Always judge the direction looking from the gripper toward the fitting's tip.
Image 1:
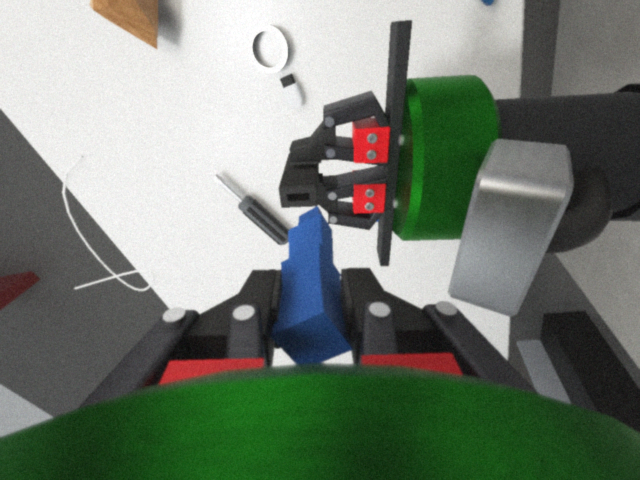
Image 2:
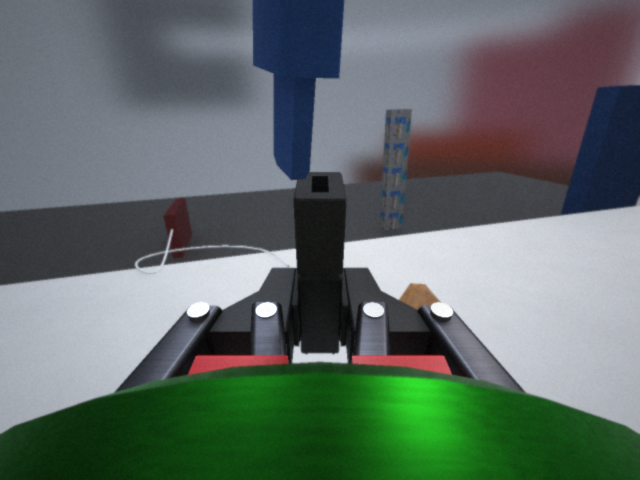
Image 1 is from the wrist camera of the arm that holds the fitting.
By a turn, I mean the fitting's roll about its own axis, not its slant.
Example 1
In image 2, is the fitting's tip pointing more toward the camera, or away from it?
Away
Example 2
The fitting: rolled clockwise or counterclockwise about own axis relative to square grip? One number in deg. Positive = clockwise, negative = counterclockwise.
-30
